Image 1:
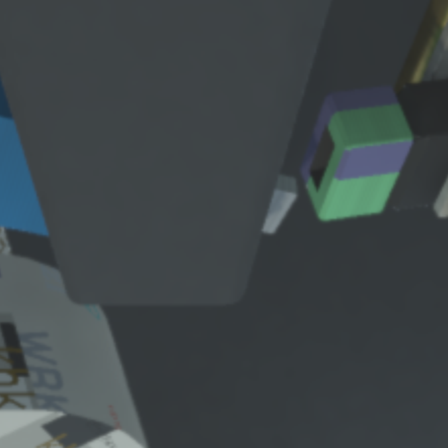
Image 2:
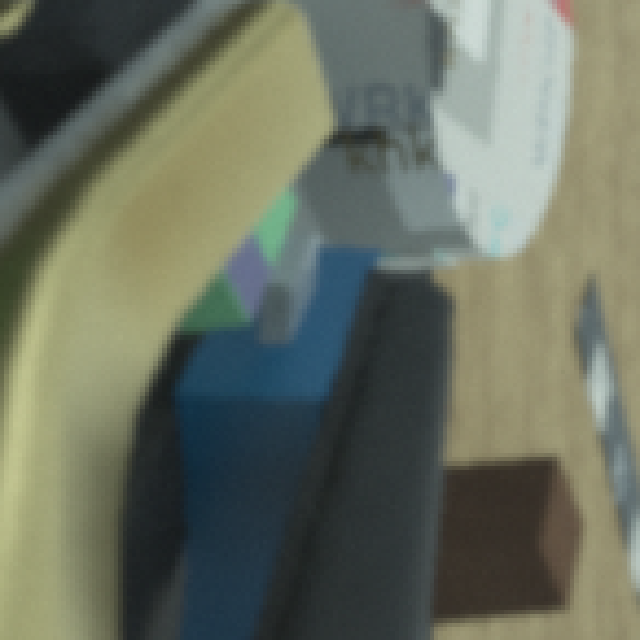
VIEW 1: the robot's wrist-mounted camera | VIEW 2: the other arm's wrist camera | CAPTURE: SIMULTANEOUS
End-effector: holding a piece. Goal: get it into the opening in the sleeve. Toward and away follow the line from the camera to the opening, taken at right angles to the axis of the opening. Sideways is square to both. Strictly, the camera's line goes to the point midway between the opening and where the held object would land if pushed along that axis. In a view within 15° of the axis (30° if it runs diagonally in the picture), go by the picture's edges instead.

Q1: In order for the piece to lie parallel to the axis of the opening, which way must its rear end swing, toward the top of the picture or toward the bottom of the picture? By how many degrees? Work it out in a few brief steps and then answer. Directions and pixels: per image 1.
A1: Tip at (284, 206)
20 mm back along its center line: (66, 156)
If it were straight, that would be at (66, 237)
The difference has a component of 80.5 px toward the top of the picture
At about 12.29 px/mm, that's 80.5 / 12.29 = 6.6 mm
Its rear end leans asin(6.6 / 20) = 19° that way, so its tip points toward the bottom of the picture
Final answer: 19° down

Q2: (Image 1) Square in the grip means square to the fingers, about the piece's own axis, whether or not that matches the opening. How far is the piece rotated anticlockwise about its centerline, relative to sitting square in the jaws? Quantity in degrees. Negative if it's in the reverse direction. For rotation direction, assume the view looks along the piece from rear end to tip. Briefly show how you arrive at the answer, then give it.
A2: Across its tip, its midline runs from (284, 198) to (285, 214)
Square in the fingers, that would run from (284, 198) to (285, 214)
So it's rolled about 0°
Final answer: 0

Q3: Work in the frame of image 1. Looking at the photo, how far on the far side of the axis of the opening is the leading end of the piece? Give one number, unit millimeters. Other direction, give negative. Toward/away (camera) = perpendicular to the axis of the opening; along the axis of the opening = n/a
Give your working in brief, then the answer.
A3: Image 1: tip at (284, 206), opening at (321, 158)
Image 2: tip at (290, 257), opening at (225, 269)
Let g be the gap along the axis, d the offset away from image 1's camera, and s the offset downward in image 1
s ≈ 3.6 mm
In image 1 it looks 3.6 mm out along the axis: 0.92 g + 0.39 d - 0.01 s = 3.6
In image 2 it looks 1.3 mm out along the axis: 0.73 g - 0.69 d - 0.04 s = 1.3
Solving: g = 3.3 mm, d = 1.4 mm
Final answer: 1.4
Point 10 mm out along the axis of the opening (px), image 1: (213, 173)
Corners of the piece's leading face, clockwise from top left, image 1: (296, 178), (297, 194), (273, 233), (272, 218)
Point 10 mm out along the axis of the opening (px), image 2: (275, 362)
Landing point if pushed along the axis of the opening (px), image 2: (275, 225)
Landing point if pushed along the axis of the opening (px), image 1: (319, 201)
